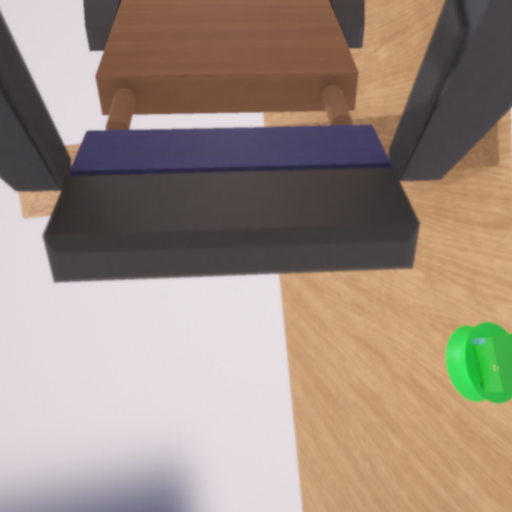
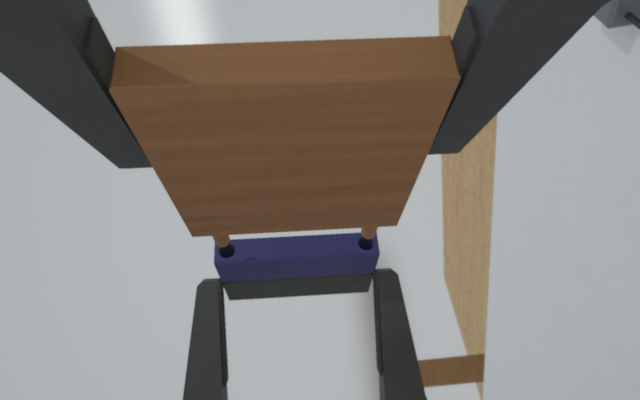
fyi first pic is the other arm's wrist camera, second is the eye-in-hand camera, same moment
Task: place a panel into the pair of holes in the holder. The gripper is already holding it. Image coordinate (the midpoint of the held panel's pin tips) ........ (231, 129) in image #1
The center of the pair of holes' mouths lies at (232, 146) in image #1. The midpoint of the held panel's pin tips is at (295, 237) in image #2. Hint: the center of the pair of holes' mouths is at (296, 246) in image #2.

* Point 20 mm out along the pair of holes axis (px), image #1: (230, 104)
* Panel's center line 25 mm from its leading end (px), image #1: (229, 74)
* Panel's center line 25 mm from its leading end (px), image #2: (294, 199)
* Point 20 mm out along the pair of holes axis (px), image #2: (295, 215)
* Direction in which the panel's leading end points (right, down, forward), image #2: [-0.03, 0.44, 0.90]
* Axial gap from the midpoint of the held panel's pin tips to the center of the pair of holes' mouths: 7 mm
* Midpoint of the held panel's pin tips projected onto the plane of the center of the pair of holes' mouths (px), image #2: (296, 247)
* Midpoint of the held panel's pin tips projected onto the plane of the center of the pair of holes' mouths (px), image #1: (231, 145)
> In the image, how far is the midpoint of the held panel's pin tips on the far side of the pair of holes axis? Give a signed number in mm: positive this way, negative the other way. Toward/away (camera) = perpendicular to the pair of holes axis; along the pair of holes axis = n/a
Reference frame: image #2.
0
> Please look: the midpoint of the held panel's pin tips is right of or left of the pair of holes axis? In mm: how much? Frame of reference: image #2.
0 mm
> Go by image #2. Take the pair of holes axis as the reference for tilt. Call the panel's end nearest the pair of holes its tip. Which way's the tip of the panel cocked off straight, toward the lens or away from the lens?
Away
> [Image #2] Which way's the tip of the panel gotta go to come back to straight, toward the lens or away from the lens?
Toward
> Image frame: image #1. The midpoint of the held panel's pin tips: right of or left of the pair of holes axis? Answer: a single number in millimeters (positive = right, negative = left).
0
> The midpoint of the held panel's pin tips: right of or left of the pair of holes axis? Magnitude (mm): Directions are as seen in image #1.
0 mm
